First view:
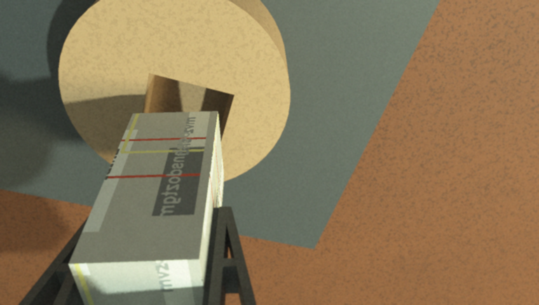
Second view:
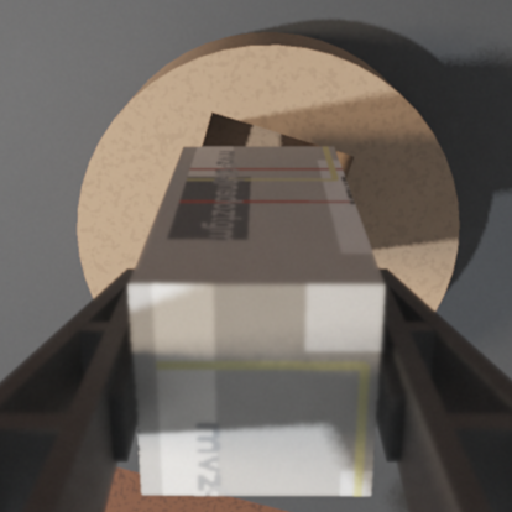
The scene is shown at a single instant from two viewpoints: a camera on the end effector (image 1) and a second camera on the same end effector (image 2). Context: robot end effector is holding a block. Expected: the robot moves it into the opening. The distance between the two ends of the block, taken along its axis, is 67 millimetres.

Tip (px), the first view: (180, 147)
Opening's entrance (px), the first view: (184, 119)
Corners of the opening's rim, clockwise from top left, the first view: (148, 73), (234, 94), (215, 160), (137, 143)
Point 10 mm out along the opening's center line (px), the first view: (180, 133)
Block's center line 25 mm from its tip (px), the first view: (170, 191)
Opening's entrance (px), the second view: (261, 202)
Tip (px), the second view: (258, 217)
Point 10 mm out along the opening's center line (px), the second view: (261, 217)
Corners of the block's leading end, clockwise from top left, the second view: (183, 146), (334, 146), (329, 284), (188, 284)
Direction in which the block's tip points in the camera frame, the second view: [0.01, -0.36, 0.93]
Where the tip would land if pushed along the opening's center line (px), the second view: (258, 194)
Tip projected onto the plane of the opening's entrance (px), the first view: (186, 124)
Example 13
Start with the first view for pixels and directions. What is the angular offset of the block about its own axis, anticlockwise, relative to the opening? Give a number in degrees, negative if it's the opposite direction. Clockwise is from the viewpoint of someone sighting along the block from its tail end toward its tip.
18
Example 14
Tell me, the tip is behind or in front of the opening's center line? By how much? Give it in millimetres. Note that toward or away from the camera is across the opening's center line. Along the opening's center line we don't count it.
Behind, 2 mm
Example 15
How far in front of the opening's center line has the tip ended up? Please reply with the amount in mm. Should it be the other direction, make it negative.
-2
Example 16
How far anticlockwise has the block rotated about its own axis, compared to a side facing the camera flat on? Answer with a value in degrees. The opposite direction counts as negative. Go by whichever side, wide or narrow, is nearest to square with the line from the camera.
18
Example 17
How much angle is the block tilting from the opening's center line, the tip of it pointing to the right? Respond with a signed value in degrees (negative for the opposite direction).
0
